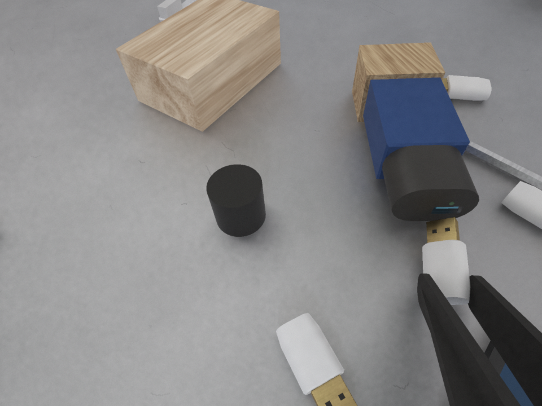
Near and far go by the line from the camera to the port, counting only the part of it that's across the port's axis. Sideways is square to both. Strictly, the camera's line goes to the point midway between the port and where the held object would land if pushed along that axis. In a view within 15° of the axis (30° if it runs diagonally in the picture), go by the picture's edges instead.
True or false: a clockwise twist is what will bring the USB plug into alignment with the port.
True
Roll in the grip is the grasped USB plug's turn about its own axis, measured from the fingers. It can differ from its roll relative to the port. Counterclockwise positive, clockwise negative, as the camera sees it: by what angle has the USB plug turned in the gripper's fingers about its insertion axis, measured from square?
31.9°
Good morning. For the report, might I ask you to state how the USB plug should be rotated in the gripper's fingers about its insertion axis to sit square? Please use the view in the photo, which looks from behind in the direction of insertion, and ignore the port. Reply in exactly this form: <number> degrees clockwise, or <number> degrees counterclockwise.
31.9 degrees clockwise
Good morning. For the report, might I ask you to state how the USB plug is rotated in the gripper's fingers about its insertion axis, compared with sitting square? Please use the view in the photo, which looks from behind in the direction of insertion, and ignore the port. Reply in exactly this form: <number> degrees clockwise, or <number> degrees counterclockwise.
31.9 degrees counterclockwise
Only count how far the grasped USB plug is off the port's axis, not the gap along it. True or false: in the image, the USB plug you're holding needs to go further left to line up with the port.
False
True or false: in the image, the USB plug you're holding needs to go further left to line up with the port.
False
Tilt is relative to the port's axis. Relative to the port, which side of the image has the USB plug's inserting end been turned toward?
Right
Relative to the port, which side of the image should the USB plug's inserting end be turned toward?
Left
